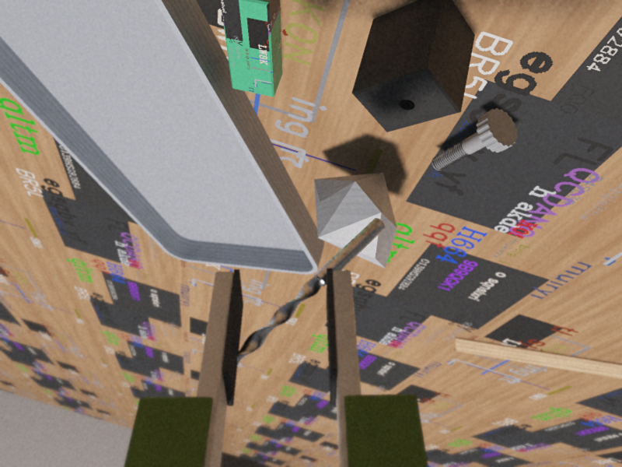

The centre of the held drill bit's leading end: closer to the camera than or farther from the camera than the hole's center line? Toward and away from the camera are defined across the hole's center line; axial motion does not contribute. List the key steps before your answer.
Leading end at [380, 222], hole at [406, 104]
Gap along the axis ≈ 38.2 mm
Pushed straight in, it lands at [406, 112]
Its miss has a component of 7.6 px farther from the camera
Scale that way ≈ 2.24 px/mm
Offset = 7.6 / 2.24 = 3.4 mm
Answer: Farther
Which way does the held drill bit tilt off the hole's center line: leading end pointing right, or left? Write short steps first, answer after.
Leading end at [380, 222]
50 mm back along its center line: [243, 352]
If it were straight, that would be at [337, 406]
The difference has a component of 105.5 px left
At about 4.23 px/mm, that's 105.5 / 4.23 = 24.9 mm
Its back end leans asin(24.9 / 50) = 30° that way, so its leading end points right
Answer: Right
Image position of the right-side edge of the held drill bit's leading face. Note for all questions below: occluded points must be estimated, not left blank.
[386, 227]
